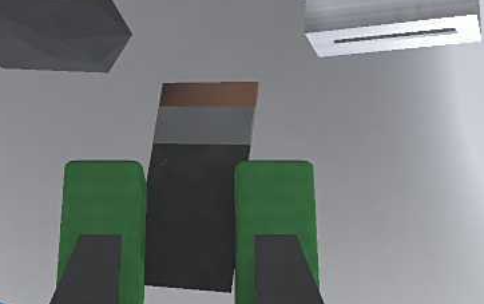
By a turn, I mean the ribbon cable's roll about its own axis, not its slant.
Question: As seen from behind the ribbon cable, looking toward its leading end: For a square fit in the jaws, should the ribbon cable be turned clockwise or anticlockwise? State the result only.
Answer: clockwise
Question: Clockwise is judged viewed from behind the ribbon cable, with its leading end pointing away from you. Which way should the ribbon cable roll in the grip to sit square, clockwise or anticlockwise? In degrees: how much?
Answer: clockwise, 21°
